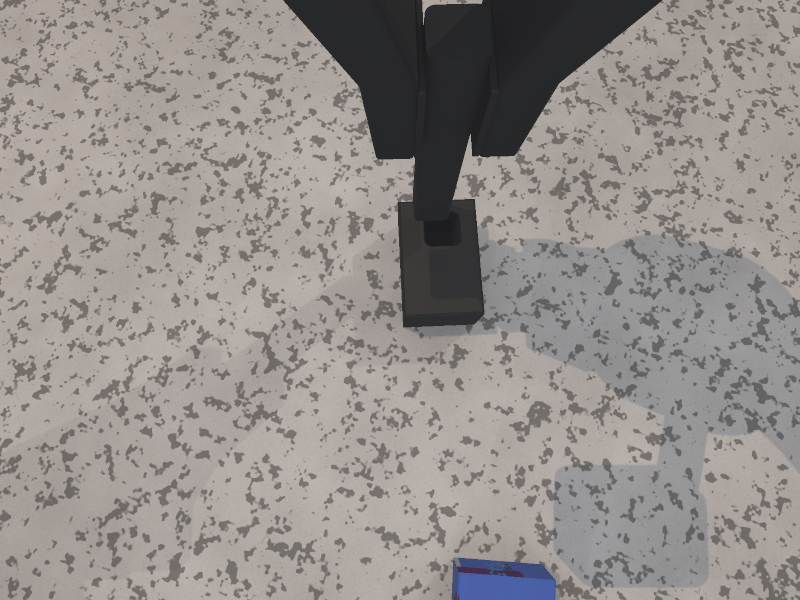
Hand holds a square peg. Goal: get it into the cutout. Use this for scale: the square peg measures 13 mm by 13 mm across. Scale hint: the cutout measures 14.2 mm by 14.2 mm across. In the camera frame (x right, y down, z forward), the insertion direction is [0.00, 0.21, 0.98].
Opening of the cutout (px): (442, 228)
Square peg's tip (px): (430, 204)
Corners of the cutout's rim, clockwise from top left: (423, 212), (458, 211), (461, 244), (425, 246)
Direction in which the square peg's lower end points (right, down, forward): [0.00, 0.21, 0.98]
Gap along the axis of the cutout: 12 mm
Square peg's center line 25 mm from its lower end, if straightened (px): (435, 172)
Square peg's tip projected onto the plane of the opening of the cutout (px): (428, 216)

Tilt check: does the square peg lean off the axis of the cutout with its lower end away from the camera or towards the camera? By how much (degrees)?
0°

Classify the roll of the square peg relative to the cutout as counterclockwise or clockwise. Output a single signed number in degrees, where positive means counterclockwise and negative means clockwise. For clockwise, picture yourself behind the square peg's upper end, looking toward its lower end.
-1

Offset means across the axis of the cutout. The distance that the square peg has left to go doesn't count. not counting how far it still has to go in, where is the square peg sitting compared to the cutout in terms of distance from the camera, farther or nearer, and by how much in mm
farther, 4 mm

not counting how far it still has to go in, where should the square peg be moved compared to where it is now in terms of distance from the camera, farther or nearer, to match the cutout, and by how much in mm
nearer, 4 mm
